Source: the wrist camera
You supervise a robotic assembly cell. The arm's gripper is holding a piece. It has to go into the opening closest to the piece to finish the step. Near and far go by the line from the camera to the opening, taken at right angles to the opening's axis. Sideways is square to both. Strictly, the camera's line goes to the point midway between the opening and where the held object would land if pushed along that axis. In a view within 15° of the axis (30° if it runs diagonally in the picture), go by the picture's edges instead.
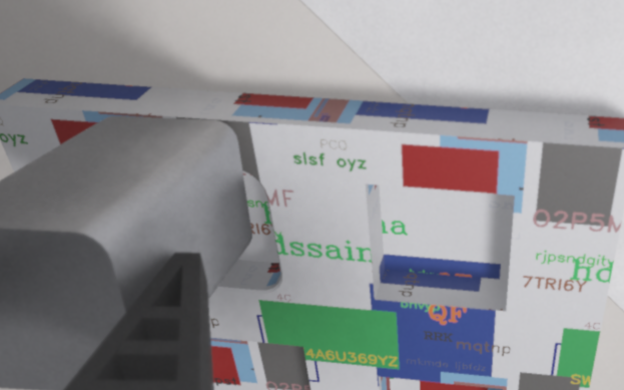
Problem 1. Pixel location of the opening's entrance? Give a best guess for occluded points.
(202, 231)
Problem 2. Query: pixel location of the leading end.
(178, 185)
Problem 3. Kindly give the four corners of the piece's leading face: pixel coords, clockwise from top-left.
(94, 115), (234, 120), (254, 250), (127, 243)
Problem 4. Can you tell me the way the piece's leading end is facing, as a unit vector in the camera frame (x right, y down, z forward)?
[0.08, -0.52, 0.85]
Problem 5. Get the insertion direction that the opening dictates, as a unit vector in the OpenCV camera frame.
[0.12, -0.63, 0.77]
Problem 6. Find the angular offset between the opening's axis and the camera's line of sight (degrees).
43
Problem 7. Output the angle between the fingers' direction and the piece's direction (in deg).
5
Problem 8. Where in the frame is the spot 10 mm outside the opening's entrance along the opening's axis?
(186, 254)
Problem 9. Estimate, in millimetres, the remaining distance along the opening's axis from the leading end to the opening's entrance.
4.0 mm
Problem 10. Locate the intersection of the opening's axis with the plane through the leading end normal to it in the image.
(196, 240)
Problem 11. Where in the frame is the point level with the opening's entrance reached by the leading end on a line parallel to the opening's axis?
(185, 177)
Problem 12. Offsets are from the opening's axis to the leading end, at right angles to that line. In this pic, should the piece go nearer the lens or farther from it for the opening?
Farther
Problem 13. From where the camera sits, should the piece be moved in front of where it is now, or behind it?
behind
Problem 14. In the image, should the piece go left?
No
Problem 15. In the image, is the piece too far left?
Yes
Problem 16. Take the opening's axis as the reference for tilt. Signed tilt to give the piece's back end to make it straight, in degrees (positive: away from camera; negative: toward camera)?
+7°
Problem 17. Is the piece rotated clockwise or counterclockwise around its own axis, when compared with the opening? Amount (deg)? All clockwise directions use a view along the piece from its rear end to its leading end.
1° counterclockwise
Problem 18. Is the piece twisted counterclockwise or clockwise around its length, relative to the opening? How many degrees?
1° counterclockwise
